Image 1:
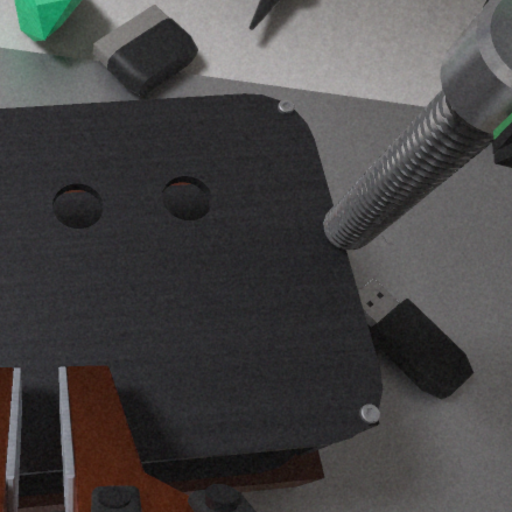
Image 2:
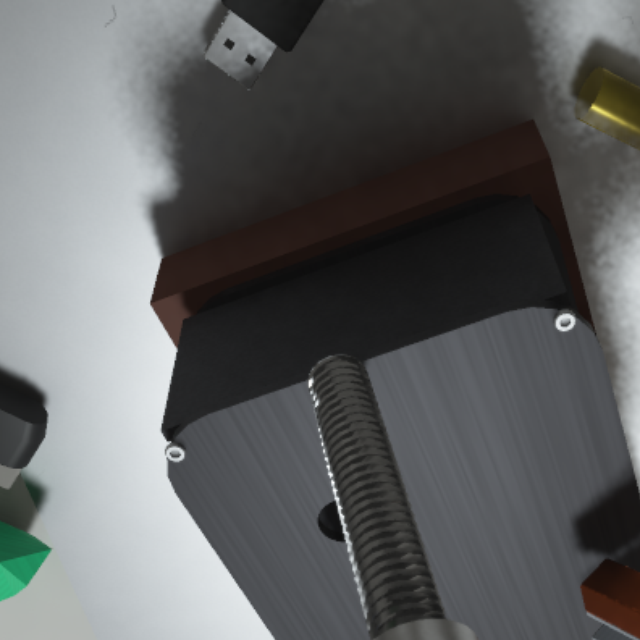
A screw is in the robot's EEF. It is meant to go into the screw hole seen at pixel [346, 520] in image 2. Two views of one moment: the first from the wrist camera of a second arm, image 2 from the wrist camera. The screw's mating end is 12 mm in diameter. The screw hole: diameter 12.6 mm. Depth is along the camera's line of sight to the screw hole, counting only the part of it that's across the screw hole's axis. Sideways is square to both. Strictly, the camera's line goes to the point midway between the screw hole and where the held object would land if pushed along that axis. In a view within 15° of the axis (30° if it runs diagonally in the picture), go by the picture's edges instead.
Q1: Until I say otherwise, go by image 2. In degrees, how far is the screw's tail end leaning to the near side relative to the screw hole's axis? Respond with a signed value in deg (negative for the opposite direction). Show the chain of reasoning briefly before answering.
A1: Tip at [337, 378]
50 mm back along its center line: [390, 565]
If it were straight, that would be at [341, 557]
The difference has a component of 13.2 px to the far side
At about 4.69 px/mm, that's 13.2 / 4.69 = 2.8 mm
Its tail end leans asin(2.8 / 50) = 3° that way, so its tip points to the near side
Final answer: -3
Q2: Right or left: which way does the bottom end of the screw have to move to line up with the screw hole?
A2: right
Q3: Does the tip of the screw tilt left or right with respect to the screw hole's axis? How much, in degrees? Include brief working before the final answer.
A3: Tip at [337, 378]
50 mm back along its center line: [390, 565]
If it were straight, that would be at [341, 557]
The difference has a component of 49.3 px right
At about 6.45 px/mm, that's 49.3 / 6.45 = 7.6 mm
Its tail end leans asin(7.6 / 50) = 9° that way, so its tip points left
Final answer: left, 9 degrees
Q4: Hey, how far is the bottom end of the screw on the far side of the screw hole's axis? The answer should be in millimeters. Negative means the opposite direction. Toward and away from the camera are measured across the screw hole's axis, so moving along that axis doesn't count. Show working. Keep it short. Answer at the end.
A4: Image 2: tip at [337, 378], screw hole at [346, 520]
Image 1: tip at [347, 228], screw hole at [187, 198]
Let g be the gap along the axis, d the offset away from image 2's camera, and s the offset to the right in image 2
s ≈ -1.0 mm
In image 2 it looks -27.2 mm out along the axis: 0.65 g + 0.76 d = -27.2
In image 1 it looks 38.0 mm across the axis (right is positive): -0.99 d + 0.17 s = 38.0
Solving: g = 3.2 mm, d = -38.6 mm
Final answer: -38.6
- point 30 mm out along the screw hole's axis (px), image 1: [217, 129]
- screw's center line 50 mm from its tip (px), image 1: [444, 137]
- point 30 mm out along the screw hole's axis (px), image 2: [349, 620]
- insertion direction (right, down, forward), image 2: [-0.07, -0.67, 0.74]
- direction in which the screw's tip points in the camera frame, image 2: [-0.22, -0.70, 0.68]
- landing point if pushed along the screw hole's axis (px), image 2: [337, 369]
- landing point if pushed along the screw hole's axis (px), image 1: [342, 233]
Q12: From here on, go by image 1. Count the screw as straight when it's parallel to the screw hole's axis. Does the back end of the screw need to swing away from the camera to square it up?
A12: Yes
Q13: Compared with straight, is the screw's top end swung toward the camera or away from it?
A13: The top end is swung toward the camera.
